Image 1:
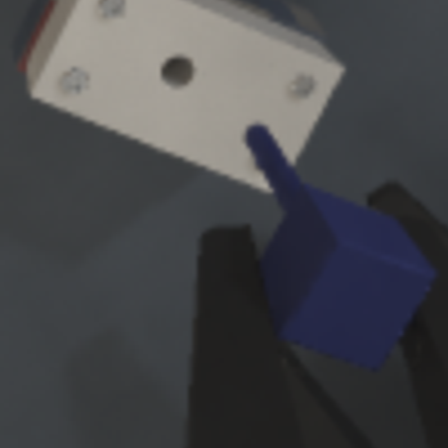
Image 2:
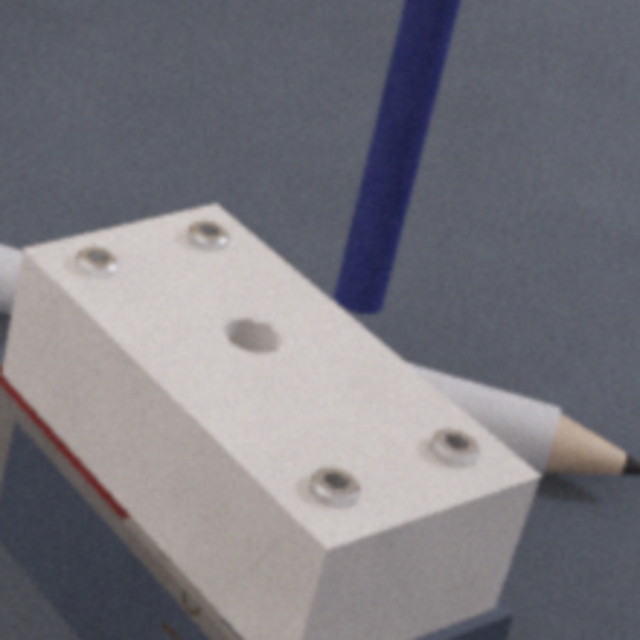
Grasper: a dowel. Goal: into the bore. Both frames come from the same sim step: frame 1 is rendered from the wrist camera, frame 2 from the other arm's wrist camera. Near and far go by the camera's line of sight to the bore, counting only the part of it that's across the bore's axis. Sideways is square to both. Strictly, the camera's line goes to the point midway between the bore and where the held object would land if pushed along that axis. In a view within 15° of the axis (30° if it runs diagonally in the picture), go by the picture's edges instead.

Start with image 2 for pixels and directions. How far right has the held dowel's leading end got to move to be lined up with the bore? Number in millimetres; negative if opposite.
-8.5

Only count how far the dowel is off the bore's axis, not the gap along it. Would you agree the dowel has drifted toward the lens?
Yes
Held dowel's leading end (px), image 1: [257, 136]
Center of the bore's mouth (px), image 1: [177, 72]
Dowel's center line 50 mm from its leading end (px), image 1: [334, 267]
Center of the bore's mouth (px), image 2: [253, 335]
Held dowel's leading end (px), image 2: [358, 301]
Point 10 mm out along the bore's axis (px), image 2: [273, 252]
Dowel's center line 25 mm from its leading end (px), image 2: [419, 53]
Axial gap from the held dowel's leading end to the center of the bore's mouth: 13.5 mm
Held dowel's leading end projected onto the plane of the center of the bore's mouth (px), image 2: [326, 417]
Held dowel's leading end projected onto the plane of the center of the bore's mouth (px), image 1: [239, 108]

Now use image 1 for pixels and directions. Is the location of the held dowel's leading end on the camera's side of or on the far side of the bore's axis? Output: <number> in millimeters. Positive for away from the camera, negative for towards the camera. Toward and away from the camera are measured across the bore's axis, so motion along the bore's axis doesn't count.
11.6

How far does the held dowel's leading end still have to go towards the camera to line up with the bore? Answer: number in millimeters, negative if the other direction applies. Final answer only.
11.6
